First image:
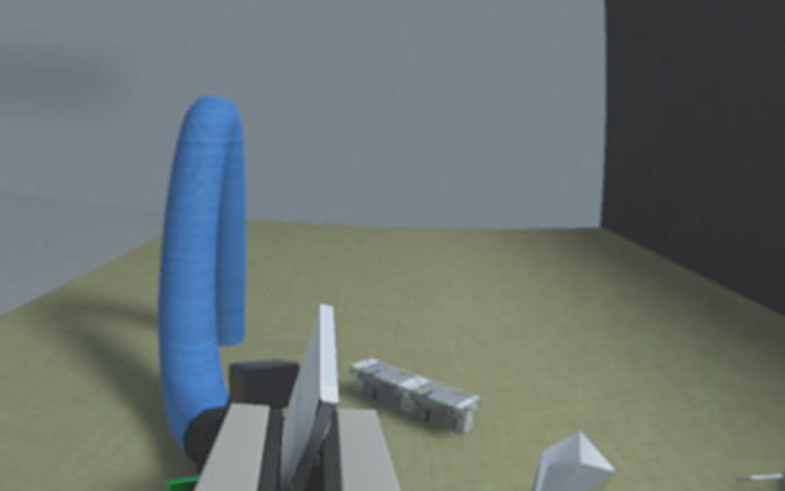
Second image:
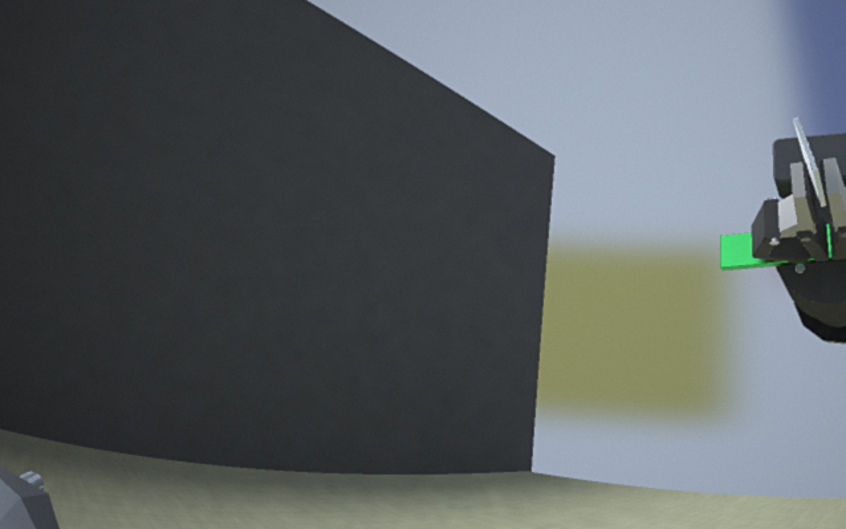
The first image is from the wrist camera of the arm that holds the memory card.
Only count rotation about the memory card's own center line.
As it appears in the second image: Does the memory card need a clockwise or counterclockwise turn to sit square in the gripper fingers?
clockwise
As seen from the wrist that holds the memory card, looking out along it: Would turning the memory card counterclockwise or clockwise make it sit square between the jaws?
counterclockwise
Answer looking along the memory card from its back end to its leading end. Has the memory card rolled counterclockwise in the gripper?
no
